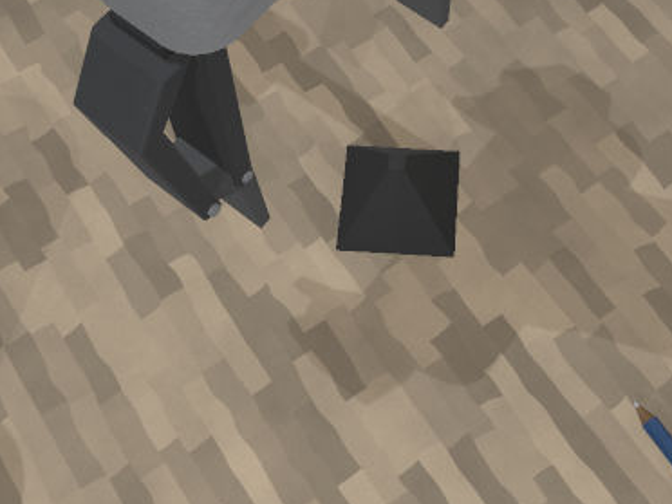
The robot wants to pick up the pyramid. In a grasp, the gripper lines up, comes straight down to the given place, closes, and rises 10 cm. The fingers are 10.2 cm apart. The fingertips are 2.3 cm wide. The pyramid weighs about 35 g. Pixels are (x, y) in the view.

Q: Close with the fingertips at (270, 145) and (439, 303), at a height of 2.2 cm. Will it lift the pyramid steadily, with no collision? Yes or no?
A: No
